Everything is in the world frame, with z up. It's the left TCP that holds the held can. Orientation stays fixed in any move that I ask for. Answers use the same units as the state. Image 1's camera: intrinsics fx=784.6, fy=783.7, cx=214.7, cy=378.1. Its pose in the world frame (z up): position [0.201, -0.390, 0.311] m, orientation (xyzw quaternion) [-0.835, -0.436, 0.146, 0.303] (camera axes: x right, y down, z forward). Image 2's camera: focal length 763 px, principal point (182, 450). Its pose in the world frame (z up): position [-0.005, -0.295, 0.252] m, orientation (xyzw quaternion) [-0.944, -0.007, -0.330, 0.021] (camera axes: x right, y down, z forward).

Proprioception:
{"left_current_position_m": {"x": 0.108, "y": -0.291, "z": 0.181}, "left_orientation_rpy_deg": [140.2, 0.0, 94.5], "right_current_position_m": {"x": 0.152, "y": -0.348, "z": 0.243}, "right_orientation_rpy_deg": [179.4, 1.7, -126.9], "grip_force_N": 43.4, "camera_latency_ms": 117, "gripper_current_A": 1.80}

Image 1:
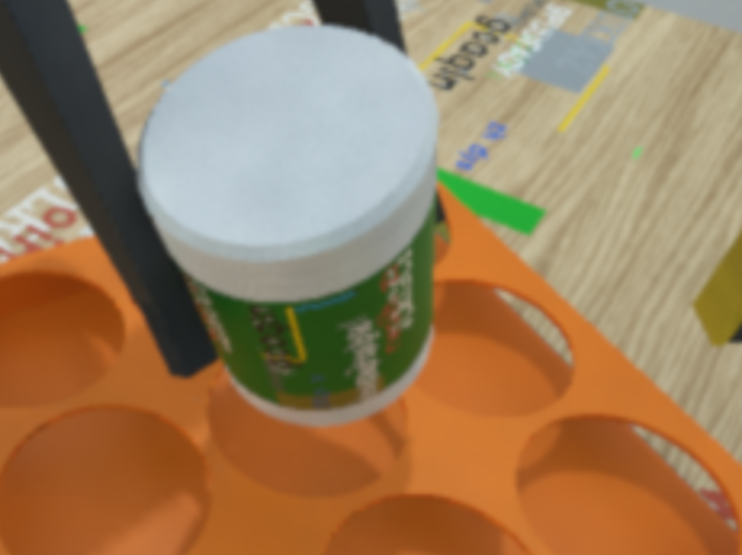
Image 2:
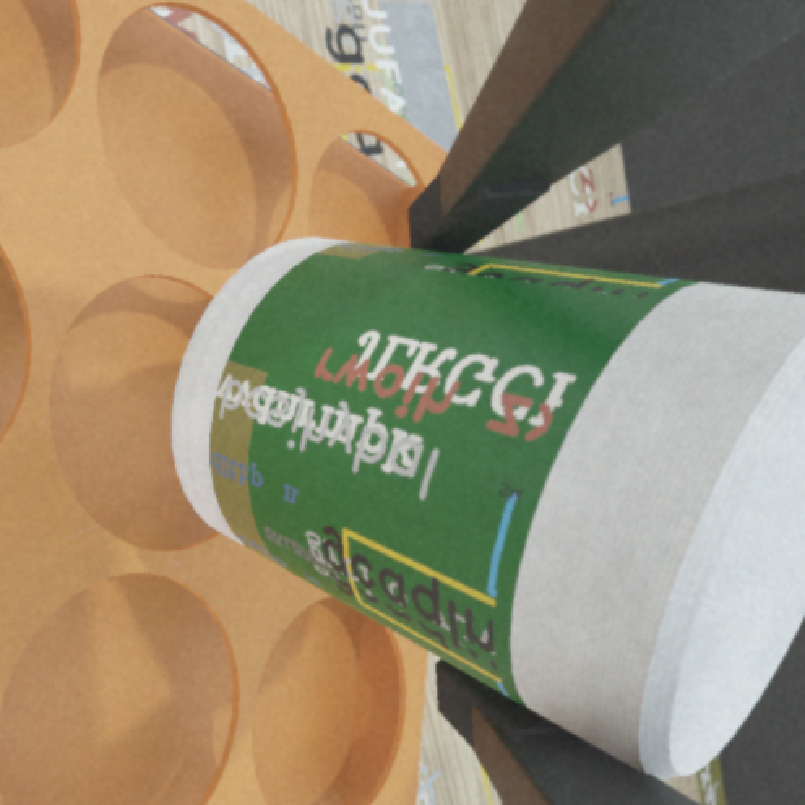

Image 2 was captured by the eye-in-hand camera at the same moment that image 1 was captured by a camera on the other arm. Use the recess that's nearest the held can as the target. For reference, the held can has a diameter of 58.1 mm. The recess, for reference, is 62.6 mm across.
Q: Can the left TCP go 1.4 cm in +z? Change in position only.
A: {"x": 0.000, "y": 0.000, "z": 0.014}
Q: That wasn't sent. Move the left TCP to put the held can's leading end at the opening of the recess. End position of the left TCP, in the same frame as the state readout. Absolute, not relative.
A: {"x": 0.108, "y": -0.292, "z": 0.145}
